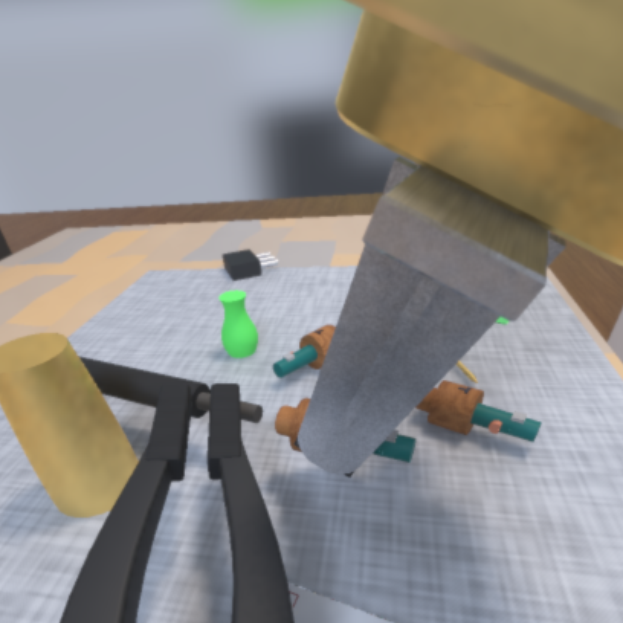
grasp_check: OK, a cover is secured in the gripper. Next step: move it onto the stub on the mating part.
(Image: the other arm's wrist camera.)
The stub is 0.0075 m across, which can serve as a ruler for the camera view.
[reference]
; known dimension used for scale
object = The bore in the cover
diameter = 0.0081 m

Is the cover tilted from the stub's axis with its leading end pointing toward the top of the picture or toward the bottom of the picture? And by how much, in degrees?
0.0°

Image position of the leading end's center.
[281, 419]

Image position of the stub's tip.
[258, 414]

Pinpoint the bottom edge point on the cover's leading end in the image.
[278, 434]

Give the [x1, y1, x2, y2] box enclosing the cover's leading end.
[274, 404, 288, 434]

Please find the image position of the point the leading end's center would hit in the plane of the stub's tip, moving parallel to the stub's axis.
[258, 414]
